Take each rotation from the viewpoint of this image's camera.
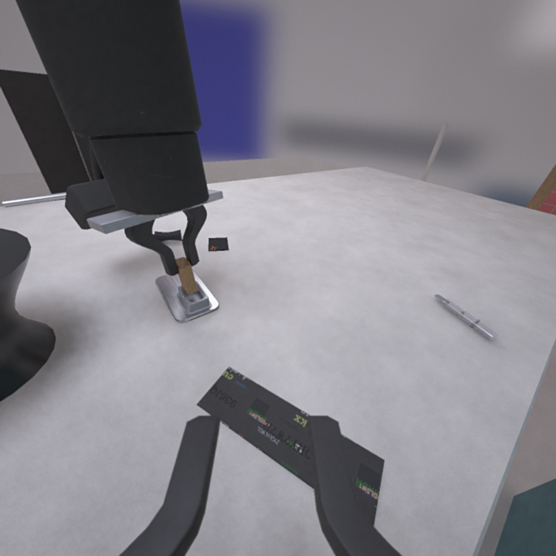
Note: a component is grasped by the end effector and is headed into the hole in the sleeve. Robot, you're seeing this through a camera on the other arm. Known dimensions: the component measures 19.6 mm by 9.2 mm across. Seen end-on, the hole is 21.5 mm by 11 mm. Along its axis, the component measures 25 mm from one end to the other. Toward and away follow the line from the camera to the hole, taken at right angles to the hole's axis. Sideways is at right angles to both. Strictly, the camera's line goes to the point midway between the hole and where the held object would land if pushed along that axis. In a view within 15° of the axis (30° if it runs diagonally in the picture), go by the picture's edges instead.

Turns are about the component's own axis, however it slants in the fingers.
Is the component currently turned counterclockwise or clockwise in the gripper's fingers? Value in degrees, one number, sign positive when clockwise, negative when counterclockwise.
20
